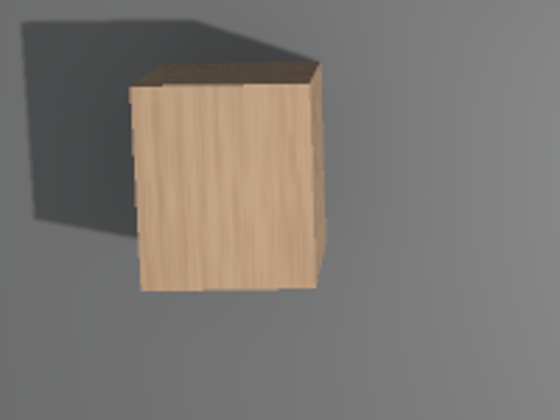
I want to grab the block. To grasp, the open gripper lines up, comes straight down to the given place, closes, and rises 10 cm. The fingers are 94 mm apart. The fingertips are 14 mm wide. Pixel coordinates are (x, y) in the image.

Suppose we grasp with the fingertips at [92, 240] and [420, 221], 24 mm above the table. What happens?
It's held firmly, and lifts cleanly.
